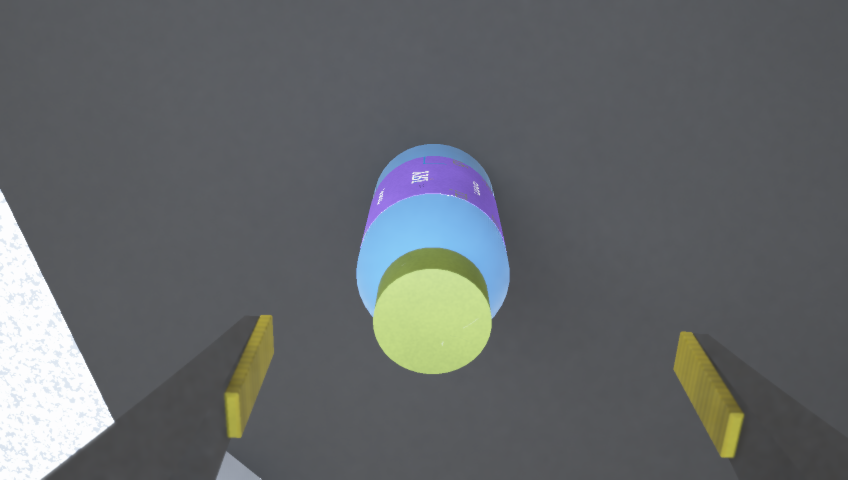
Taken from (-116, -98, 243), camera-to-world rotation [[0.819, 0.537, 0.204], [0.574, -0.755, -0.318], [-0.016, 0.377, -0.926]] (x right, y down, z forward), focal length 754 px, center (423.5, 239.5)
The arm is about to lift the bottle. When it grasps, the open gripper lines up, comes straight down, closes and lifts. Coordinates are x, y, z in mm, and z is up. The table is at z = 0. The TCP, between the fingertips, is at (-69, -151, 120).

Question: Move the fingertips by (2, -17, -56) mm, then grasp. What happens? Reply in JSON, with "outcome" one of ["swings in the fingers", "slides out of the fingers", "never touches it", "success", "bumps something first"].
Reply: {"outcome": "success"}

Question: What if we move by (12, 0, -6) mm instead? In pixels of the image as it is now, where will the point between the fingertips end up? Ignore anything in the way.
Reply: (523, 357)

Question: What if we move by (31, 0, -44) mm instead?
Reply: (567, 317)

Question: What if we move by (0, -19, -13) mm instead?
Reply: (419, 373)

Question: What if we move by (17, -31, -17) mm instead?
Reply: (452, 441)

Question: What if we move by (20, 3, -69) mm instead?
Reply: (526, 246)

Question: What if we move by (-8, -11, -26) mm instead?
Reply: (410, 301)
